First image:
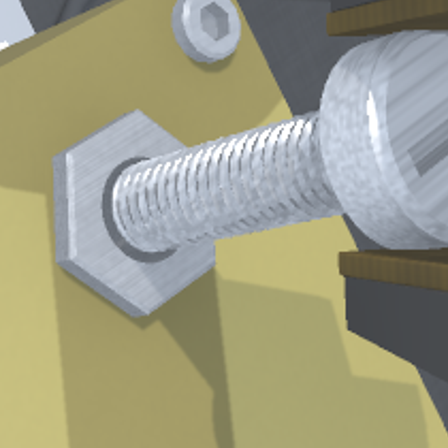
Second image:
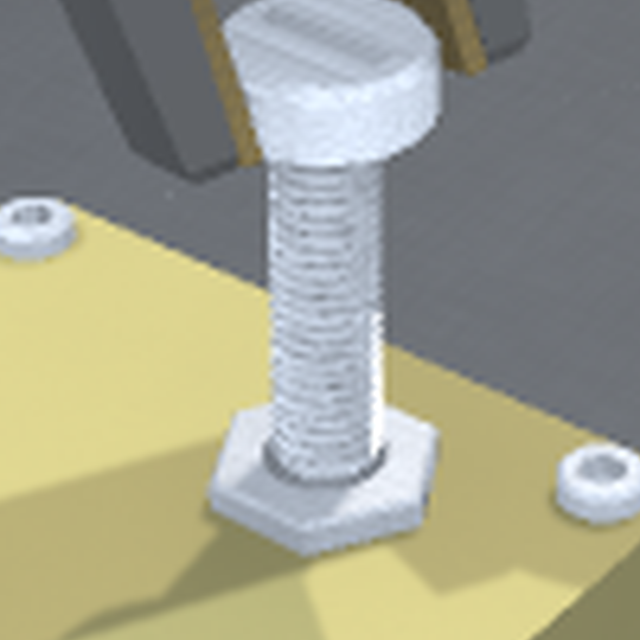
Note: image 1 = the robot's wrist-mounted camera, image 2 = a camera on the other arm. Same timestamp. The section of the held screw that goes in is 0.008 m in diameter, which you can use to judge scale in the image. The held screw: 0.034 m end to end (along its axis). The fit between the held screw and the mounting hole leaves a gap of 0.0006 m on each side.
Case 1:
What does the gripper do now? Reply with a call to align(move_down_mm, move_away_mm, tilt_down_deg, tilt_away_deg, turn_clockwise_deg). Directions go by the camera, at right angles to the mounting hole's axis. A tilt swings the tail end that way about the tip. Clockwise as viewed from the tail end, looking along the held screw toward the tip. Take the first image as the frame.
align(0.2, 0.2, 0, -2, 0)
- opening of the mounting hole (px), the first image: (145, 209)
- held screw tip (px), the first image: (145, 207)
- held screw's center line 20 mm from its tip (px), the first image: (309, 167)
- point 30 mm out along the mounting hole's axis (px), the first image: (399, 147)
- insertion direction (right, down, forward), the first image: [-0.59, 0.21, 0.78]
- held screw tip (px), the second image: (325, 447)
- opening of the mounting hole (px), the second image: (325, 452)
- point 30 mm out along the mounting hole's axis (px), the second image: (315, 89)
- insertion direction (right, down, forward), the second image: [-0.01, 0.87, 0.48]
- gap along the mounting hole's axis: 0.3 mm
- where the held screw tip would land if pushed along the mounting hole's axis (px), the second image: (326, 450)
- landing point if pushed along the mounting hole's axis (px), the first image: (144, 208)
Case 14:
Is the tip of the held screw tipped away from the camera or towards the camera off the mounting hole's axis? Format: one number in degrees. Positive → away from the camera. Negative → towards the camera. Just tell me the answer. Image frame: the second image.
2
